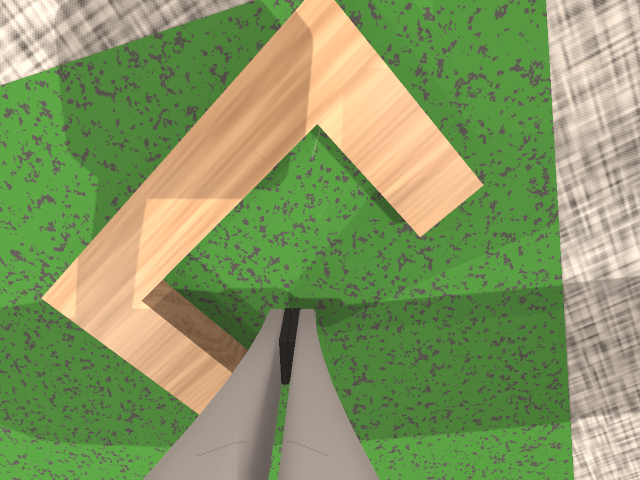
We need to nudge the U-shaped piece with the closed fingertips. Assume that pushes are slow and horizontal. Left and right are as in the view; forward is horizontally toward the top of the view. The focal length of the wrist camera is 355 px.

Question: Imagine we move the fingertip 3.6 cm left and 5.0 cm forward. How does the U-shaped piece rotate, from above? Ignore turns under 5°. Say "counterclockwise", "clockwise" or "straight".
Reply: clockwise

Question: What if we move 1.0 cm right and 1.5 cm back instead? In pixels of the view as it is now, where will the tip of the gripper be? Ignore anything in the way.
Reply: (323, 366)

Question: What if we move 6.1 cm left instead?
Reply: (105, 327)
